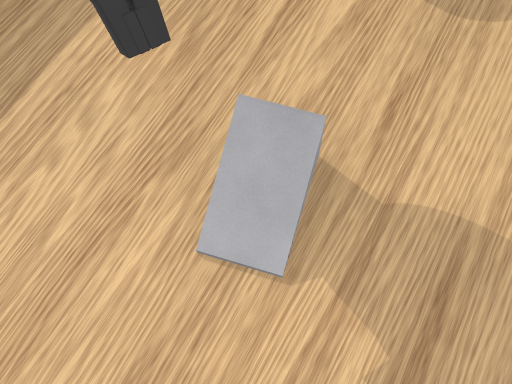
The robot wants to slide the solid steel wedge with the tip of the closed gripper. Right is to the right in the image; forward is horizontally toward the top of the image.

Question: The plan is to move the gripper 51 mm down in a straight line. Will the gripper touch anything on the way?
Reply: Yes.
